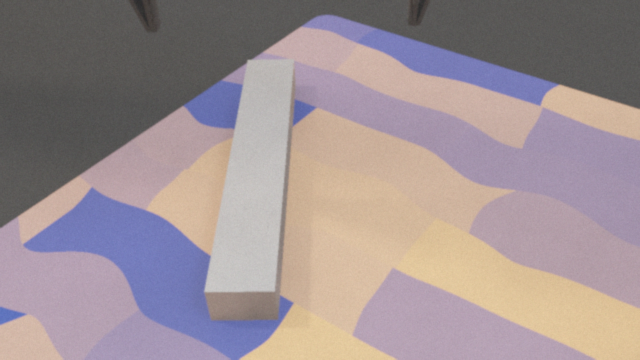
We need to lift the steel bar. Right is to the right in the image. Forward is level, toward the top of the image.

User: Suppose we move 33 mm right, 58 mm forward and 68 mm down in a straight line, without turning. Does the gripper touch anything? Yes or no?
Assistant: No
